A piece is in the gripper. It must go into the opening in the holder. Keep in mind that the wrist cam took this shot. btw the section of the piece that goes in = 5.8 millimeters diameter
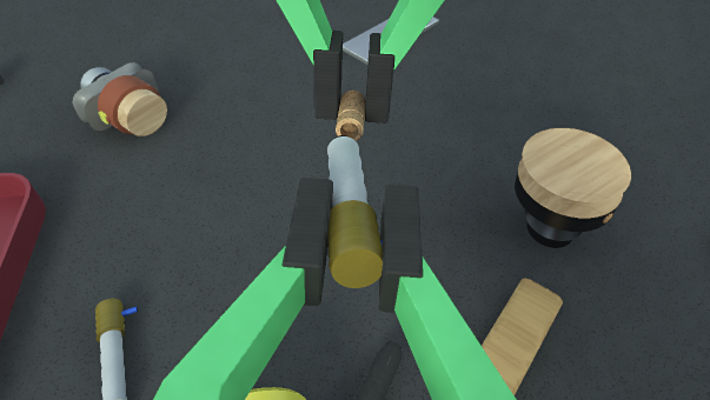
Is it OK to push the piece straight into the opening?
No. Swing the piece's rear end 8 degrees left, pivoting on its tip. Move the piece 1.9 mm right. Then push it straight in.
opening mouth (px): (349, 130)
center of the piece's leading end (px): (342, 142)
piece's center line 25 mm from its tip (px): (347, 186)
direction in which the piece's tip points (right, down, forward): [-0.08, -0.49, 0.87]
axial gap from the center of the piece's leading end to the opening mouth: 8.3 mm
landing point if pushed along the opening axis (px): (344, 129)
